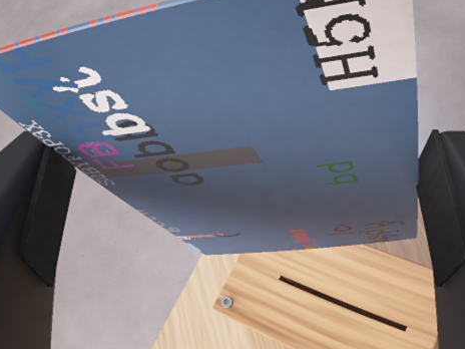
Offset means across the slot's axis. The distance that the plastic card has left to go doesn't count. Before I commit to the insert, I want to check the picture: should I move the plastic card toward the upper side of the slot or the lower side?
Move it toward the lower side in the picture.

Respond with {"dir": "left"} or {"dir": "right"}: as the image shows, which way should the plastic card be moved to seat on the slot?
{"dir": "left"}

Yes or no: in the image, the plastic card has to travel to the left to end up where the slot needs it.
Yes

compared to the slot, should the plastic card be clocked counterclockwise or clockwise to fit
clockwise
